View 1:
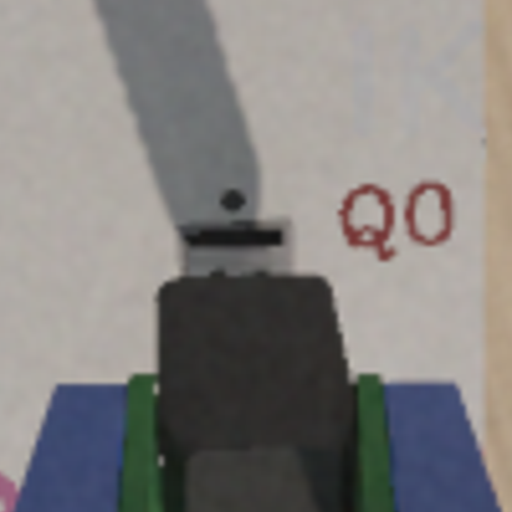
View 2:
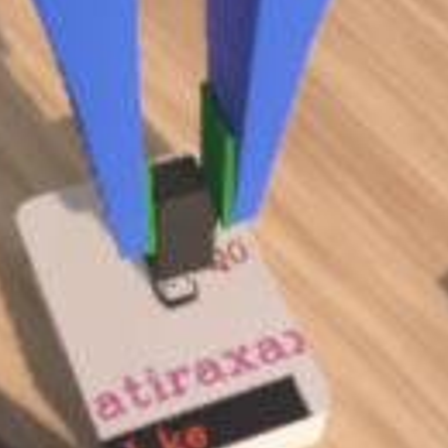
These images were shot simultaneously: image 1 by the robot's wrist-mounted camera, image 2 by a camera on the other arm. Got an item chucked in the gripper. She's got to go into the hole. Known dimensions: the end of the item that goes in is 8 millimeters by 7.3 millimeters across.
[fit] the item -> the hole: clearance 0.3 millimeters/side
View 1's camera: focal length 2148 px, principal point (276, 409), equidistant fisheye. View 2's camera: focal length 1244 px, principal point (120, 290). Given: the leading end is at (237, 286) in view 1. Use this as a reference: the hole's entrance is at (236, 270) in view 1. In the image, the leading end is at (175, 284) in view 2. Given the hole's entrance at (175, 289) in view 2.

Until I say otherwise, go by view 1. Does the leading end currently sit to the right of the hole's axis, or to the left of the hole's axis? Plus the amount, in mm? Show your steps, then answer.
Leading end at (237, 286), hole at (236, 270)
Gap along the axis ≈ 2.7 mm
Pushed straight in, it lands at (236, 271)
Its miss has a component of 0.2 px to the left
Scale that way ≈ 11.57 px/mm
Offset = 0.2 / 11.57 = 0.0 mm
Answer: 0.0 mm
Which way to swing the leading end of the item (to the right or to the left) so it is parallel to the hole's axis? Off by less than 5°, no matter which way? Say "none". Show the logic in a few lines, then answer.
Leading end at (237, 286)
30 mm back along its center line: (257, 454)
If it were straight, that would be at (244, 469)
The difference has a component of 12.7 px to the right
At about 13.7 px/mm, that's 12.7 / 13.7 = 0.9 mm
Its rear end leans asin(0.9 / 30) = 2° that way, so its leading end points to the left
Answer: none
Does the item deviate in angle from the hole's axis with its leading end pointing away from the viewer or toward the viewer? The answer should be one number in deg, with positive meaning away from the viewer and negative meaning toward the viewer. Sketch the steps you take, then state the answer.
If it were straight, the item would be seen about 27° from end-on
It's seen about 24° from end-on
Its rear end leans 27 - 24 = 3° toward the viewer, so its leading end points away from the viewer
Answer: 3
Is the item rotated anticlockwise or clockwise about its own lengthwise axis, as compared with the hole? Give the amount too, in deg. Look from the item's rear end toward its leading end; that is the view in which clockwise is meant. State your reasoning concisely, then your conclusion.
Across its leading end, its midline runs from (190, 287) to (284, 284)
Matched to the hole, that would run from (190, 289) to (283, 282)
So it's rolled about 2° clockwise
Answer: Clockwise, 2°
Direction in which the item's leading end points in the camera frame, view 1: [-0.06, -0.46, 0.89]
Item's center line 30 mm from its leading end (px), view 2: (176, 202)
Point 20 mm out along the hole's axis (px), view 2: (174, 241)
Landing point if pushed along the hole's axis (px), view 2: (175, 290)
